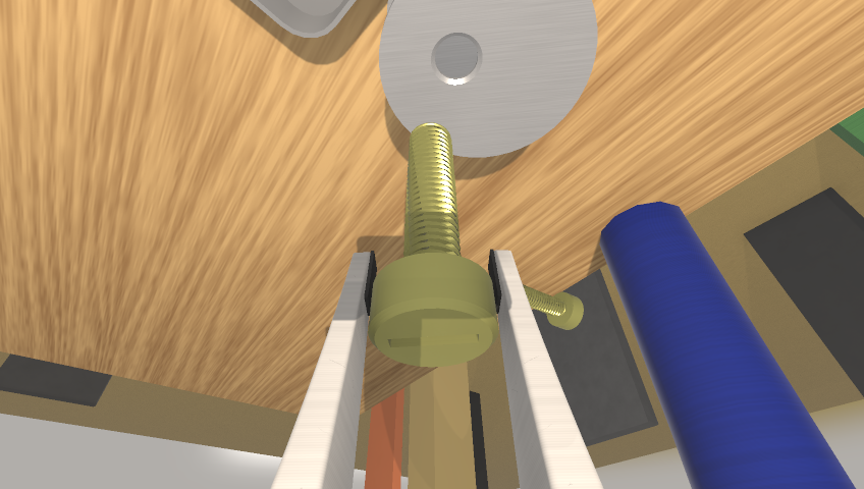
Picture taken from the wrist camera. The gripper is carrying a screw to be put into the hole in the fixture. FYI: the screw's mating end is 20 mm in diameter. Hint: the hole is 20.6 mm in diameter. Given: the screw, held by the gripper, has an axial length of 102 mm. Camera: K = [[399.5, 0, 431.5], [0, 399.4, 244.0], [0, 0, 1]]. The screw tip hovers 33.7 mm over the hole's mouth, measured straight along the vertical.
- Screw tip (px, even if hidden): (430,140)
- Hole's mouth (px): (456,59)
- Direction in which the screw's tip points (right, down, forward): [-0.01, -0.74, 0.67]
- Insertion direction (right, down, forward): [-0.01, -0.74, 0.67]
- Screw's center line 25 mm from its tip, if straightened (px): (430,174)
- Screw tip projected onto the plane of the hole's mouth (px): (429,103)
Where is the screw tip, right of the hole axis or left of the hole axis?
Left
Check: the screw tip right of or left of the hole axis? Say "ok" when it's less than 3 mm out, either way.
Left
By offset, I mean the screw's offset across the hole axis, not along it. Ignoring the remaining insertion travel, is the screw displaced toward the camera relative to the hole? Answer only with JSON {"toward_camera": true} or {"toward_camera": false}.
{"toward_camera": false}
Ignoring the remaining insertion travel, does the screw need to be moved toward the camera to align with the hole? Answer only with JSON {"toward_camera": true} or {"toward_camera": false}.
{"toward_camera": true}
